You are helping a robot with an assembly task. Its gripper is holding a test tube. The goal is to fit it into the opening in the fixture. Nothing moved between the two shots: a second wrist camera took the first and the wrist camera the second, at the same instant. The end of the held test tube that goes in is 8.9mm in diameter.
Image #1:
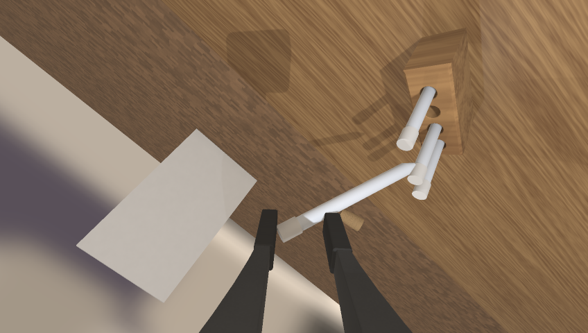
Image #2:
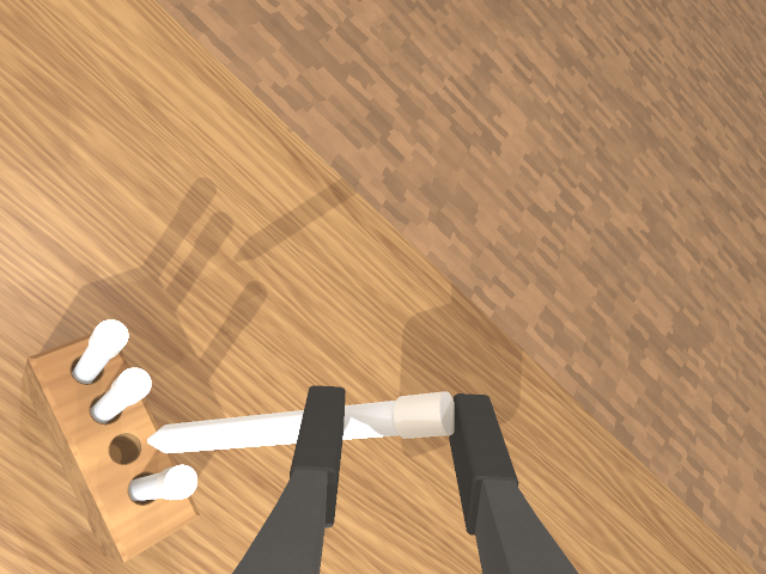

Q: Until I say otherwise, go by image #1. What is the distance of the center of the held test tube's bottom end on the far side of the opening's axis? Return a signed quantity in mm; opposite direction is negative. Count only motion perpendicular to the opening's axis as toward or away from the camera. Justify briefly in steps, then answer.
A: Leading end at (414, 164), opening at (431, 112)
Gap along the axis ≈ 58.4 mm
Pushed straight in, it lands at (436, 110)
Its miss has a component of 2.6 px nearer to the camera
Scale that way ≈ 1.04 px/mm
Offset = 2.6 / 1.04 = 2.5 mm
Answer: -2.5
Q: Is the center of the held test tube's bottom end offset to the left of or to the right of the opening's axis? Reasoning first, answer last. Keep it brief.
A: Leading end at (414, 164), opening at (431, 112)
Gap along the axis ≈ 58.4 mm
Pushed straight in, it lands at (436, 110)
Its miss has a component of 3.7 px to the right
Scale that way ≈ 1.38 px/mm
Offset = 3.7 / 1.38 = 2.7 mm
Answer: Right
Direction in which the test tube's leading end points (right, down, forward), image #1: [0.88, -0.40, 0.25]
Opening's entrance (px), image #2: (125, 448)
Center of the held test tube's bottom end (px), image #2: (149, 440)
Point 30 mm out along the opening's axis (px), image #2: (140, 440)
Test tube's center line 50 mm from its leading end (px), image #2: (276, 428)
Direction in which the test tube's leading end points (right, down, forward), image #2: [-0.88, 0.17, 0.44]
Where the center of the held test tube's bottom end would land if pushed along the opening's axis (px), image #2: (118, 455)
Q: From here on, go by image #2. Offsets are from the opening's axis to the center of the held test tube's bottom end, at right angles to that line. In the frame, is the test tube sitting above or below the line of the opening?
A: Below
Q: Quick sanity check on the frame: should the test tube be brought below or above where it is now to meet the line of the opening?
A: Above
